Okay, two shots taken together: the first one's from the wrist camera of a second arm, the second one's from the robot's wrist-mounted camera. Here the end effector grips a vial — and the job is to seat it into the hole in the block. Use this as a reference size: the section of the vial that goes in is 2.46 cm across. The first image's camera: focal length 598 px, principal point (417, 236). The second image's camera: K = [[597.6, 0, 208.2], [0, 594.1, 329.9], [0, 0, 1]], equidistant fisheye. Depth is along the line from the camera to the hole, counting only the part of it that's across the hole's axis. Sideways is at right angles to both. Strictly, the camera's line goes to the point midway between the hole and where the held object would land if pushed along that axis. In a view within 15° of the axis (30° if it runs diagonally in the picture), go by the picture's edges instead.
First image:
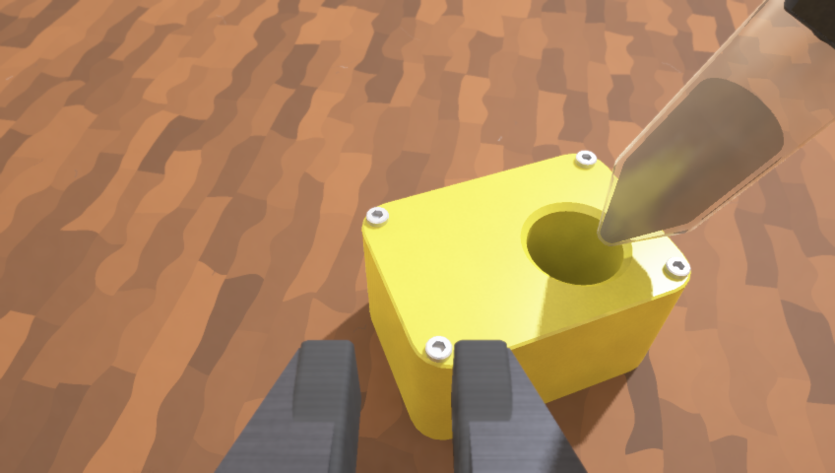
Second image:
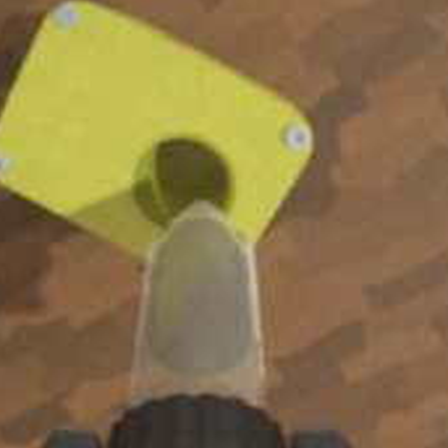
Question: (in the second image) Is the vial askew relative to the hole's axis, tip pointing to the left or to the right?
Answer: left

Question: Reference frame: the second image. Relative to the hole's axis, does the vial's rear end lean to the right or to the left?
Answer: right

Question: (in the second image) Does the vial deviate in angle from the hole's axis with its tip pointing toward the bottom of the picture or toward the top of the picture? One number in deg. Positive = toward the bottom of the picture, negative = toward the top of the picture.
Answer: -19

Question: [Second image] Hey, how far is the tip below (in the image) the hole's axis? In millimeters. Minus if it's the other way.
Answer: 6

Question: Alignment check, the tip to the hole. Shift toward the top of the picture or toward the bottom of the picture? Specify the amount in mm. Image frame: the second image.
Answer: up, 6 mm

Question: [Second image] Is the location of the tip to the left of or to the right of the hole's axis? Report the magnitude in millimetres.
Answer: right, 6 mm
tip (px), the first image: (607, 236)
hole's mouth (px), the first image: (576, 241)
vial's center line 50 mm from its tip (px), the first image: (745, 111)
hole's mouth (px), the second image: (179, 187)
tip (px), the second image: (202, 209)
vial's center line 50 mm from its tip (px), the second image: (198, 347)
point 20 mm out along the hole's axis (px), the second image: (167, 205)
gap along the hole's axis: 1 mm
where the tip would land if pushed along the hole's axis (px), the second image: (202, 208)
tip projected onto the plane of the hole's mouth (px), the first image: (606, 239)
